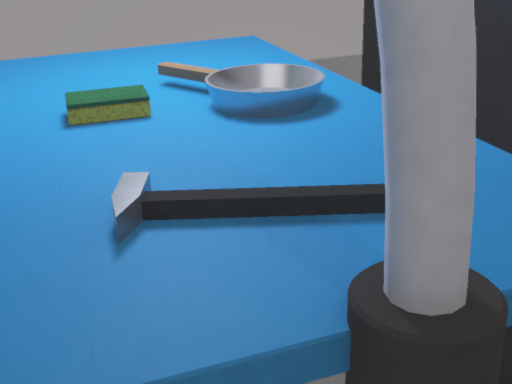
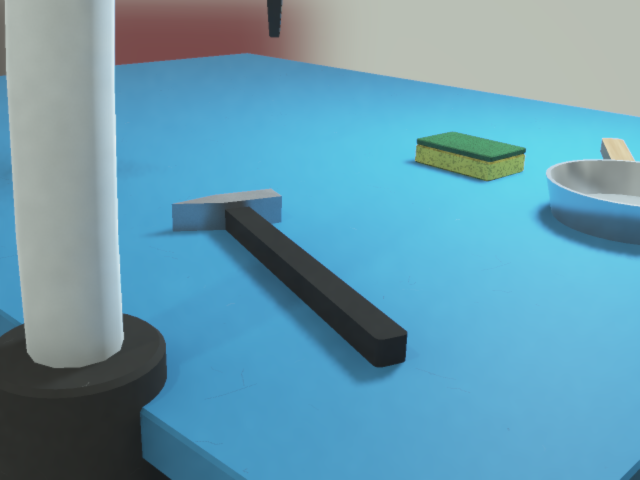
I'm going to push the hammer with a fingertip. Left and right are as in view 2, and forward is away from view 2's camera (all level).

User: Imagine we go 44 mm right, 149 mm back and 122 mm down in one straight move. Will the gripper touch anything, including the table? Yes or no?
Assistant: No
